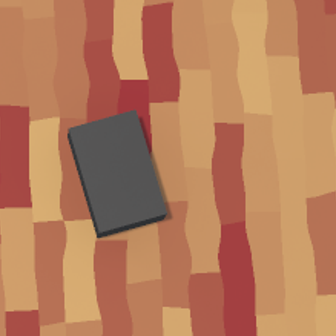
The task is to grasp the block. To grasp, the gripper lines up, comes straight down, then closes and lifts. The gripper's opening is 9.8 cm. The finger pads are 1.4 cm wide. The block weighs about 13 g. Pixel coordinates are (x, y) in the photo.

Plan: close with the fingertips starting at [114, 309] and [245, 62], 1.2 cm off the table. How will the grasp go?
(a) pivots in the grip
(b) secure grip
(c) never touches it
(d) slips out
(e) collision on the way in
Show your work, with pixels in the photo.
Way in: clear.
The fingers overlap it by 0.4 cm from their tips.
They meet a corner or a slope.
That's too steep for friction to hold.
Answer: d
